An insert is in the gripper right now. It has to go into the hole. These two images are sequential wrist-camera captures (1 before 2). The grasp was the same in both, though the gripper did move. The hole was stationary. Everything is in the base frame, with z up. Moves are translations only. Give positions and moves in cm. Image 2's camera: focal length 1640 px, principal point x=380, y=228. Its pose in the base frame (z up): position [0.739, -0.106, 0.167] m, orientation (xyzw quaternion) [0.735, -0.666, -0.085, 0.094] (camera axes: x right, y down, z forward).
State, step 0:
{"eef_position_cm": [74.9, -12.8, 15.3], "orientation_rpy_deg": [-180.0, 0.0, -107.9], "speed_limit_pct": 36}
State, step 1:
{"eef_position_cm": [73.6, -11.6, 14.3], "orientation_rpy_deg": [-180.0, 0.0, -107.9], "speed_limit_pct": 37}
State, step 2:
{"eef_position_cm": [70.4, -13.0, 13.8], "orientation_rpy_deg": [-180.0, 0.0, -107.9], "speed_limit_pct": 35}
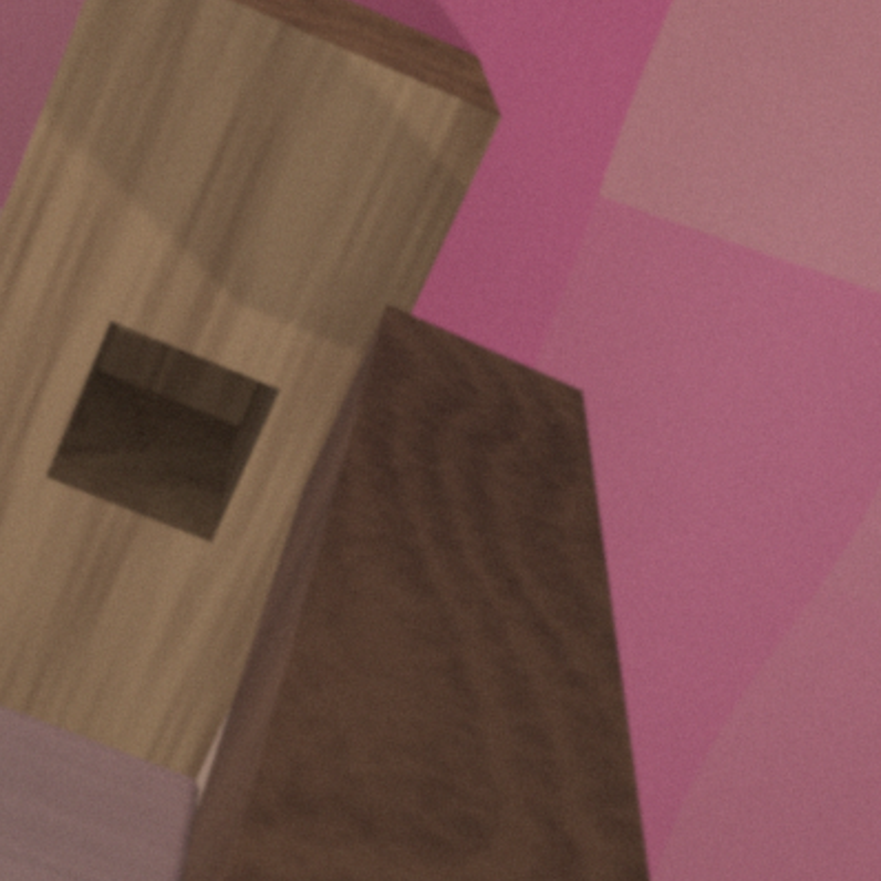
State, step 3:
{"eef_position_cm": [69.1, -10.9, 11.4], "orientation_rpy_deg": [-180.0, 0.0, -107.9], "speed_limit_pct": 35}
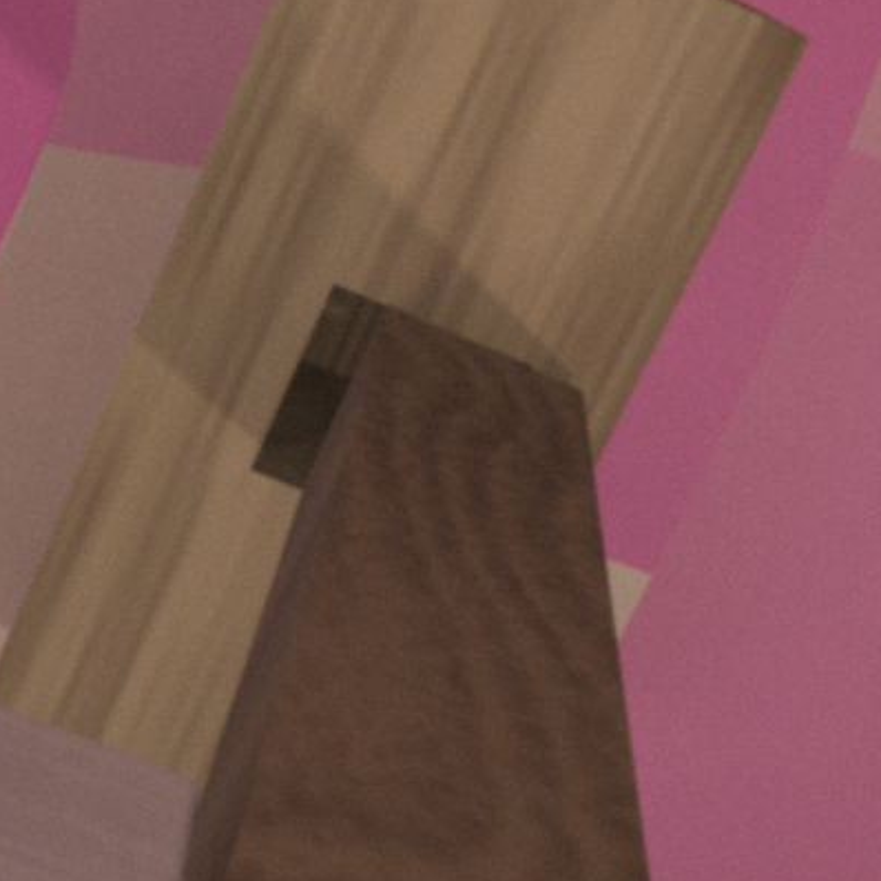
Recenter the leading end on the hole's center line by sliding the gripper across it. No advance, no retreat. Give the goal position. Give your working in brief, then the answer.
Now at [69.1, -10.9, 11.4]
Move by [0.1, 0.4, 0.0]
x: 69.1 + 0.1 = 69.2
y: -10.9 + 0.4 = -10.5
z: 11.4 + 0.0 = 11.4
Answer: [69.2, -10.5, 11.4]
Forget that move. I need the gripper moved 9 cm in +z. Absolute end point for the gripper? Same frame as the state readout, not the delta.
[69.1, -10.9, 20.4]
